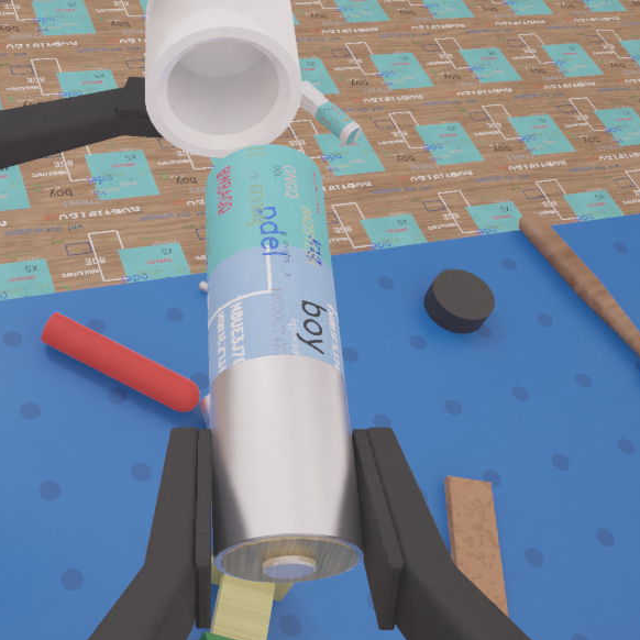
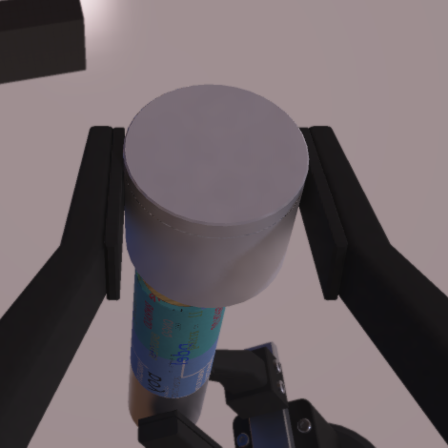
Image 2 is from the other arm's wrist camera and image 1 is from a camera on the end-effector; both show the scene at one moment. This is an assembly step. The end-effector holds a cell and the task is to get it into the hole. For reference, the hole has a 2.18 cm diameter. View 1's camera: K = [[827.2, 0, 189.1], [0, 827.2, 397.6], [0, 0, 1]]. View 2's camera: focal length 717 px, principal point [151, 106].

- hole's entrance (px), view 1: [223, 97]
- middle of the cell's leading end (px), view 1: [263, 186]
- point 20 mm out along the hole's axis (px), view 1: [228, 171]
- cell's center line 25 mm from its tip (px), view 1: [270, 299]
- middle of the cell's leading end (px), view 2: [184, 266]
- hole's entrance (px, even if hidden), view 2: [205, 234]
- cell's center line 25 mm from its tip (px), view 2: [175, 323]
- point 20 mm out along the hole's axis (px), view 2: [199, 289]
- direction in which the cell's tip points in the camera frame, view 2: [0.05, -0.71, -0.71]
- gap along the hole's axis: 21.3 mm
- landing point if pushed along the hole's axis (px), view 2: [188, 207]
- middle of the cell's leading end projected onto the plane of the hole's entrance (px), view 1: [255, 107]

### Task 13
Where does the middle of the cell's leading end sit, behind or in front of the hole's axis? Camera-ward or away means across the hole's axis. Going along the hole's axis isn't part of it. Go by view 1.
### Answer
behind

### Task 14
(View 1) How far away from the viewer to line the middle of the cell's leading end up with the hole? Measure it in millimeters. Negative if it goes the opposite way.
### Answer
-3.2

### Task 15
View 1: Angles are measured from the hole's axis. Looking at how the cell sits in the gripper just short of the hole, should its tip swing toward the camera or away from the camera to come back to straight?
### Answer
Its tip should swing 2° away from the camera.

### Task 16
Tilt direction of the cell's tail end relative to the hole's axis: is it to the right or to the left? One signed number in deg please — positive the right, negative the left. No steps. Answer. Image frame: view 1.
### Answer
-1

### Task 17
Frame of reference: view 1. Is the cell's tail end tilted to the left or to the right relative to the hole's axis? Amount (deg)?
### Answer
1 degree left

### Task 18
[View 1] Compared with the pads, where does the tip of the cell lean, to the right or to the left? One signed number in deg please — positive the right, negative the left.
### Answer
-1
